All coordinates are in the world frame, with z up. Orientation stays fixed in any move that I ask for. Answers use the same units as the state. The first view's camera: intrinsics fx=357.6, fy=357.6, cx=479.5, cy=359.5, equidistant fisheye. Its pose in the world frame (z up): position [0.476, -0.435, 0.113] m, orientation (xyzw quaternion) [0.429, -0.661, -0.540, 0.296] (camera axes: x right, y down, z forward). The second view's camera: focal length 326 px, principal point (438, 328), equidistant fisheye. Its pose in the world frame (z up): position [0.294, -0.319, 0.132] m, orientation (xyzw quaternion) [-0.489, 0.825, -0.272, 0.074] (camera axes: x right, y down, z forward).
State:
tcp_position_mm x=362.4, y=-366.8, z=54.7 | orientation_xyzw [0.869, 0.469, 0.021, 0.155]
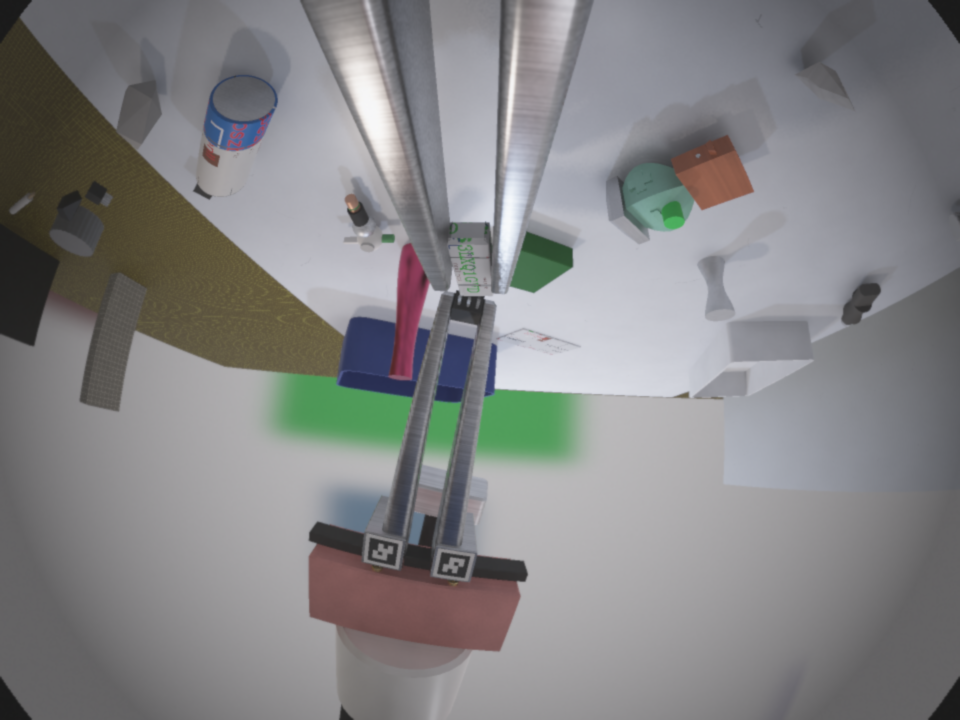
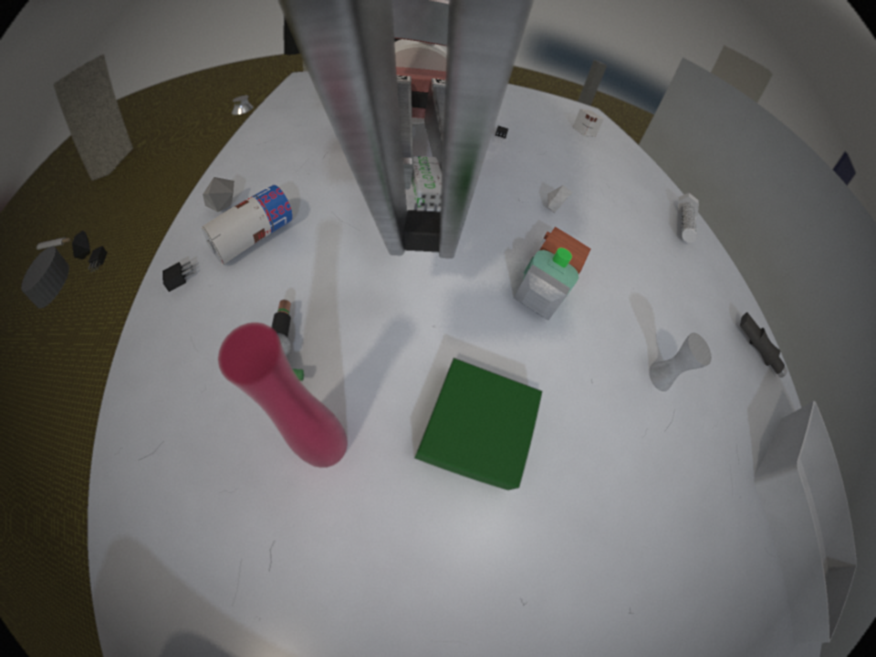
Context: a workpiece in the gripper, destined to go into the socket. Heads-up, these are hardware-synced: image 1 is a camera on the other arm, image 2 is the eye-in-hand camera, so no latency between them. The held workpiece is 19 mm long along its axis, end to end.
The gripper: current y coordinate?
-366.8 mm
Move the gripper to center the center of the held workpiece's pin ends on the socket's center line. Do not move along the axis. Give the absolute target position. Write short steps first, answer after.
Now at x=362.4, y=-366.8, z=54.7
Move by x=-1.2, y=-2.8, z=-0.3
x: 362.4 - 1.2 = 361.2
y: -366.8 - 2.8 = -369.6
z: 54.7 - 0.3 = 54.4
Answer: x=361.2, y=-369.6, z=54.4
